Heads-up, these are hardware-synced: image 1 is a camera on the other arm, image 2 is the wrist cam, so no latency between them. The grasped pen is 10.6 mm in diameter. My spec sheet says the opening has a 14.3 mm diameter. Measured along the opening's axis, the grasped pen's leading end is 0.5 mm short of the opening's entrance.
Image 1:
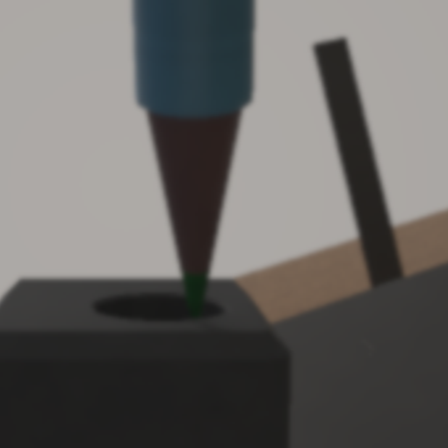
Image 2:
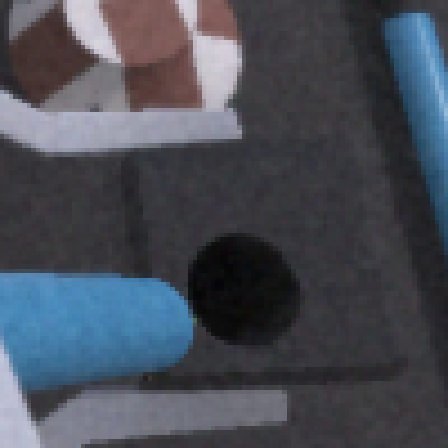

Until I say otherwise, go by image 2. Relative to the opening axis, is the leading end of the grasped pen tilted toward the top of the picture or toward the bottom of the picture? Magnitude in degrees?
1° down
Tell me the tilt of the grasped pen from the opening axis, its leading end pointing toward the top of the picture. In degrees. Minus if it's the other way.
-1
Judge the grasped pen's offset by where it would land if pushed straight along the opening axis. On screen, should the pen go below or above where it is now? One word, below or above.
above
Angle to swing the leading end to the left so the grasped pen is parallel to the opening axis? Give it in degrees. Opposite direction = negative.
20
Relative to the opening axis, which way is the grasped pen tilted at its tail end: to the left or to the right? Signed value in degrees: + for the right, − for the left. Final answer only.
-20
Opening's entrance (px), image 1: [160, 305]
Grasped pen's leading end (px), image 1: [195, 315]
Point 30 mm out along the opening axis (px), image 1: [160, 27]
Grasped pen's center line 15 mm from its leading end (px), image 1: [194, 178]
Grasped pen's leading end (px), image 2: [192, 320]
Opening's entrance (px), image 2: [242, 291]
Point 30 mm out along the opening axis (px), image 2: [284, 296]
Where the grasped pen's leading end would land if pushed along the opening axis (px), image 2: [192, 320]
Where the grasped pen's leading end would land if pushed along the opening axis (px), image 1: [195, 320]
